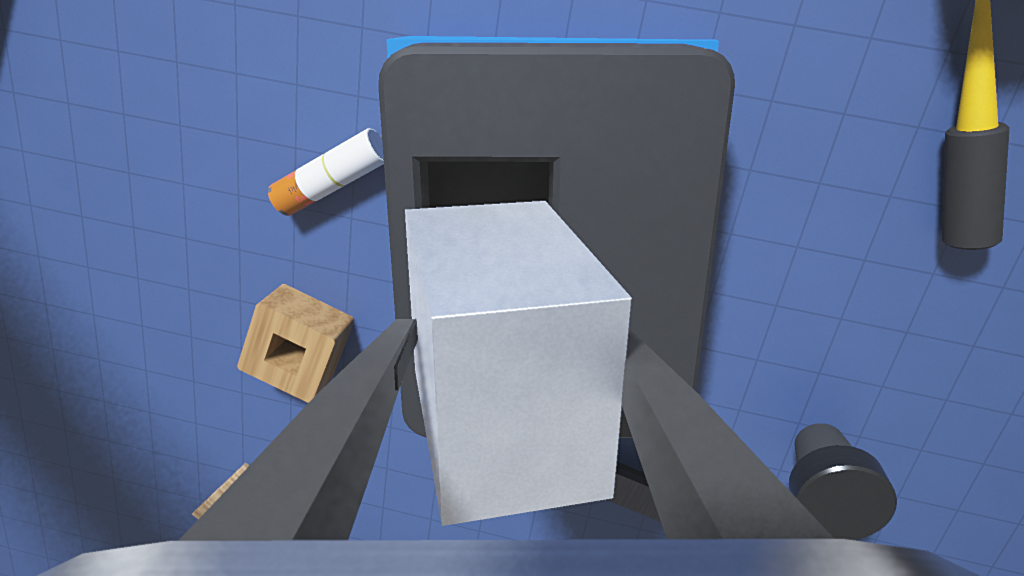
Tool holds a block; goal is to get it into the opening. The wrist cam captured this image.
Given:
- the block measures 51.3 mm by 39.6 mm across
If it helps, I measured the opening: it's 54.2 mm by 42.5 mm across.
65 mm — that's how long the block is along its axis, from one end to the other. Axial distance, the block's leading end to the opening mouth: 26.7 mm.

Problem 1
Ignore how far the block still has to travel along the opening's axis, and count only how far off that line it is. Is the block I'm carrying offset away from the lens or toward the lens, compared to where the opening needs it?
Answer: It's offset away from the lens.
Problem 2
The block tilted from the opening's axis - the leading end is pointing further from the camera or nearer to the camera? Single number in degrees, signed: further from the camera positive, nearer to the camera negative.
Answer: 0
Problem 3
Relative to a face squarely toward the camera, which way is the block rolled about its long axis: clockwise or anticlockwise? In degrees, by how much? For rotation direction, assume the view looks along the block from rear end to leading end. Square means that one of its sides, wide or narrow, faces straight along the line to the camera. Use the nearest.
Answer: 20° clockwise
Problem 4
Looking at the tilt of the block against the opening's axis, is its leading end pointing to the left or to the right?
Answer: left
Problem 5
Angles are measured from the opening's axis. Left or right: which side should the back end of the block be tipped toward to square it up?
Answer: Left
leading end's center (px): [477, 288]
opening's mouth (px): [487, 244]
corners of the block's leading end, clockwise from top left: [404, 209], [545, 200], [540, 356], [415, 370]
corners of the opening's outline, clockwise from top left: [418, 162], [554, 163], [549, 318], [426, 318]
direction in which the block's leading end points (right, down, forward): [-0.22, -0.41, 0.89]
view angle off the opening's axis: 20°
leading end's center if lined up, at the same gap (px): [484, 275]
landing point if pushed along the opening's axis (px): [481, 256]
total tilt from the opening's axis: 13°
